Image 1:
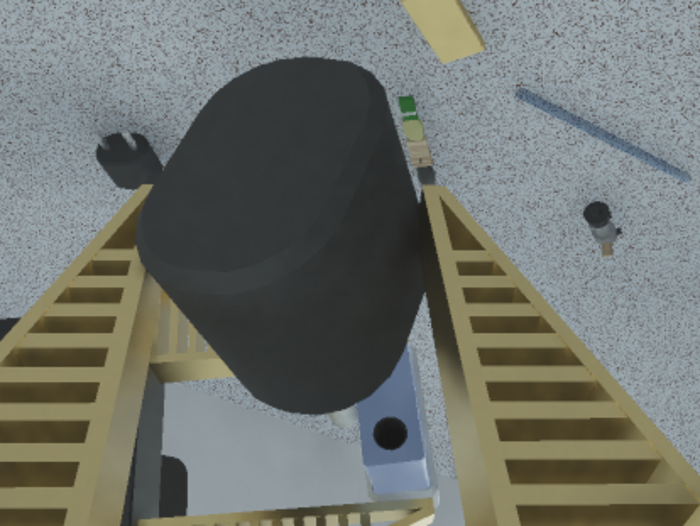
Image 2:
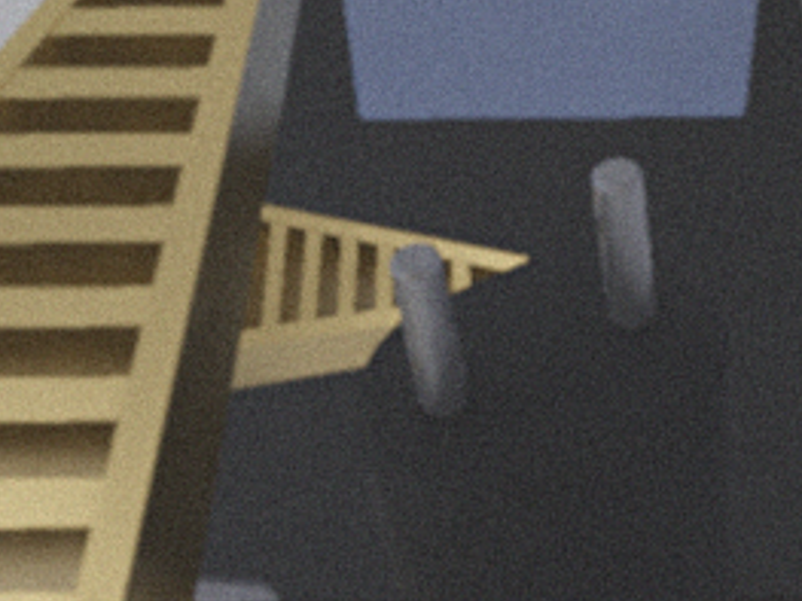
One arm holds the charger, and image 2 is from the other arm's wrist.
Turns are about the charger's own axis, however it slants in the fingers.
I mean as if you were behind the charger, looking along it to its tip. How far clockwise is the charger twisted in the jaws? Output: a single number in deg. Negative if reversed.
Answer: 24
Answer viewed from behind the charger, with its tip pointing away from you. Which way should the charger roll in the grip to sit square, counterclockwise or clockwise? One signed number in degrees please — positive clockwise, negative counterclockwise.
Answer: -24
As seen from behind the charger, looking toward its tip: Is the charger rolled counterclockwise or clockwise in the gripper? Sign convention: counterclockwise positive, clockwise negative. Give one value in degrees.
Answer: -24
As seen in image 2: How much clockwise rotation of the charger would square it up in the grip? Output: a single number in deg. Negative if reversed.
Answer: 24
